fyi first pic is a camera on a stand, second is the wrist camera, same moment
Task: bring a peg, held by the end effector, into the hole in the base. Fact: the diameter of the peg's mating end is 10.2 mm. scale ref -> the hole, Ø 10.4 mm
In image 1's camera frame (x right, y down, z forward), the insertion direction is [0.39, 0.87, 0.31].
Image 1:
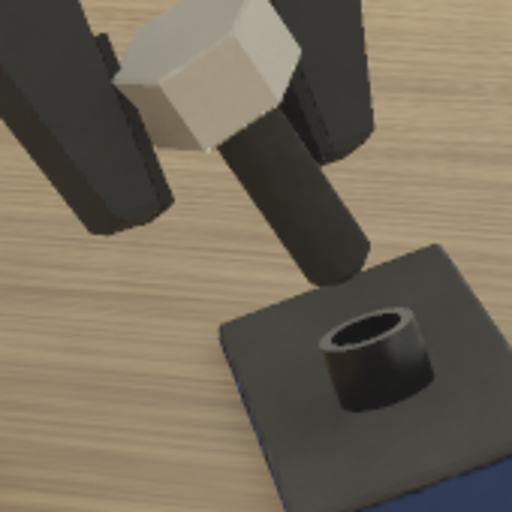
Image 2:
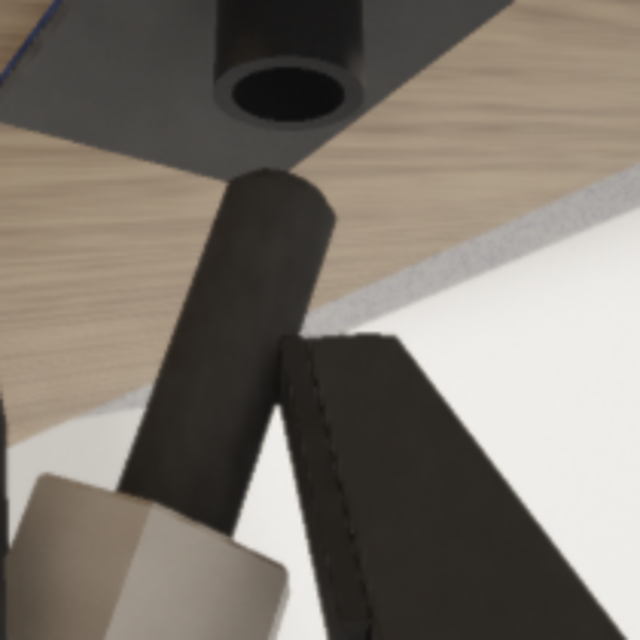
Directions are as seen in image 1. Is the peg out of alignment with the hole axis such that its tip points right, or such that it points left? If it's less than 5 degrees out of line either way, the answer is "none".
Right
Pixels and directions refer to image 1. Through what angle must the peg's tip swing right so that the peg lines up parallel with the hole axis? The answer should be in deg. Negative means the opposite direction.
-12.8
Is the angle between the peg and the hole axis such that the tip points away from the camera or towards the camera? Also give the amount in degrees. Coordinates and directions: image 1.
11.1 degrees away
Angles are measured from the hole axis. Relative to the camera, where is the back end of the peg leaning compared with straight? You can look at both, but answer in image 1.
Toward the camera
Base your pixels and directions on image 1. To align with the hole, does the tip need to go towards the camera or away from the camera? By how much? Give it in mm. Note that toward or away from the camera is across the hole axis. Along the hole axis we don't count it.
0 mm
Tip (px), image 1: (344, 270)
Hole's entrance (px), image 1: (365, 329)
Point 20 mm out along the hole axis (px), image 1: (321, 203)
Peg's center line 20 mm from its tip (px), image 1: (273, 165)
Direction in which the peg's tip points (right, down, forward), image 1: [0.60, 0.69, 0.41]
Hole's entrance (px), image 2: (287, 95)
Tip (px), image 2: (286, 186)
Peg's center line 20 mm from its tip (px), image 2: (215, 394)
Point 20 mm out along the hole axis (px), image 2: (285, 297)
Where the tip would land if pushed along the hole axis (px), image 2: (287, 95)
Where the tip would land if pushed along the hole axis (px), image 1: (365, 329)
